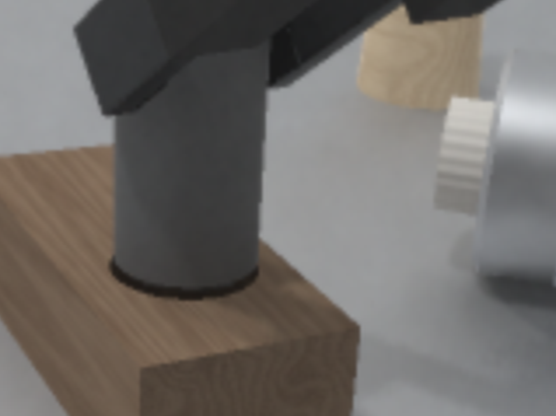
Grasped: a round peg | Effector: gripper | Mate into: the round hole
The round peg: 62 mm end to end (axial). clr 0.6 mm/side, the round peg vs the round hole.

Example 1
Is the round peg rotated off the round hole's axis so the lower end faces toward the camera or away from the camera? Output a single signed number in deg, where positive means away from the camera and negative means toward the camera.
0
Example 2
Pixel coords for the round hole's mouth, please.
[184, 266]
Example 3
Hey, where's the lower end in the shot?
[185, 264]
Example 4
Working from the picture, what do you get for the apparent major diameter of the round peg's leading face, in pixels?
124
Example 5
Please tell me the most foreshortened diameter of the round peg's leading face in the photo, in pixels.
53
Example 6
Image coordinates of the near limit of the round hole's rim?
[183, 300]
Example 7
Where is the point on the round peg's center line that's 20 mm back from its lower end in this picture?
[188, 171]
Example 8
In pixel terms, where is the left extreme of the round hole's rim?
[109, 263]
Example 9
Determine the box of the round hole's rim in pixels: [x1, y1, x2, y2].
[109, 235, 258, 300]
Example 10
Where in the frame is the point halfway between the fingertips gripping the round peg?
[184, 59]
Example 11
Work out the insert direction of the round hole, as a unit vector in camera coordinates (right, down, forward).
[-0.08, 0.87, 0.49]
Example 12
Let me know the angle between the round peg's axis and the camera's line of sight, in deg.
65
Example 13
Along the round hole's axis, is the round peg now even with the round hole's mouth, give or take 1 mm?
Yes
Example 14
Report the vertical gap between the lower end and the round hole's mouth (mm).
0
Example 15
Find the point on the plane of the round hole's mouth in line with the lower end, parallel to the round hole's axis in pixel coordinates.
[185, 265]
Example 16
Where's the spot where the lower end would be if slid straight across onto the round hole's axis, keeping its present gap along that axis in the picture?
[184, 265]
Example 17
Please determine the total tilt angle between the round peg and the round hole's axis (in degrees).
0
